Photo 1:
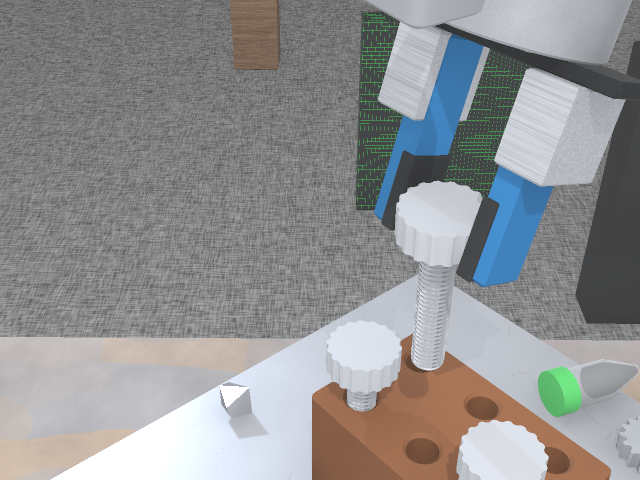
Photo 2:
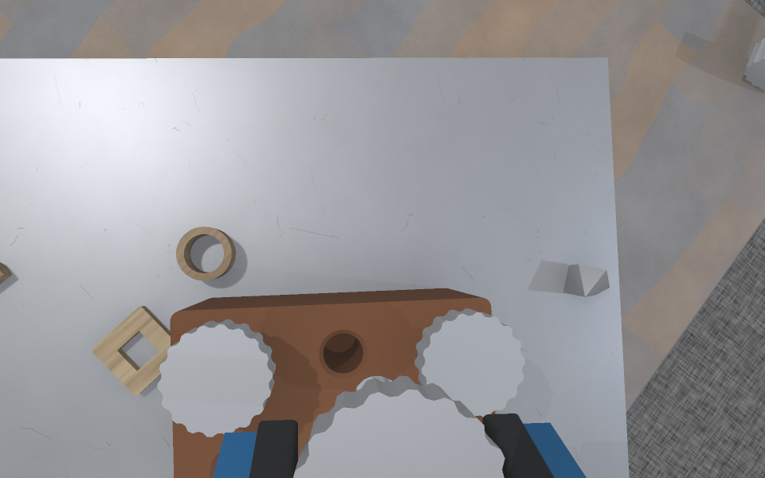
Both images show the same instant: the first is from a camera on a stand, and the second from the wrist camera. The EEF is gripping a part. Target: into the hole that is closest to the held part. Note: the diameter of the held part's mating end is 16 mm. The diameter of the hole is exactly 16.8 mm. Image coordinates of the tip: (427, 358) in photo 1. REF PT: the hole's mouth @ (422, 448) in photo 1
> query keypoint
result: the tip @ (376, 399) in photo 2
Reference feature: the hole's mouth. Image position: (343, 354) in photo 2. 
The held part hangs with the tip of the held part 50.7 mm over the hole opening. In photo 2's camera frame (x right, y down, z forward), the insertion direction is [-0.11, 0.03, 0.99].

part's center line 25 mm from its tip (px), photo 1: (431, 321)
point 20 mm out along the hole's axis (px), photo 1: (425, 420)
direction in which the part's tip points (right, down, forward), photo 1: [0.01, 0.77, 0.63]
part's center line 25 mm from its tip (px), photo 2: (381, 416)
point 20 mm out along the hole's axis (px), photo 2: (345, 363)
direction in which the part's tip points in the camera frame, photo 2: [-0.06, 0.09, 0.99]
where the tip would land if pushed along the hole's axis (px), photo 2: (364, 368)
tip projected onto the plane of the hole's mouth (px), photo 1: (419, 432)
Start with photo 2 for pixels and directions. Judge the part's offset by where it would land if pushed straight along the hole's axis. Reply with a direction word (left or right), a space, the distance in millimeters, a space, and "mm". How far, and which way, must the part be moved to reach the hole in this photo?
left 9 mm
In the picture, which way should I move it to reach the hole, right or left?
left
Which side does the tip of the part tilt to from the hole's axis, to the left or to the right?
right
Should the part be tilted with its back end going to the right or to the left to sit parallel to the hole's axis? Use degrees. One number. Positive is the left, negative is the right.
-3.1
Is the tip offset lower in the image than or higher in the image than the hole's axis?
lower
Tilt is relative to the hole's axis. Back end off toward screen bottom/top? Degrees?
Toward screen top, 3.3°
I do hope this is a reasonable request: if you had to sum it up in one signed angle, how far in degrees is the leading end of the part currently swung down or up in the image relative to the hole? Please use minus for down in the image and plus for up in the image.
-3.3°
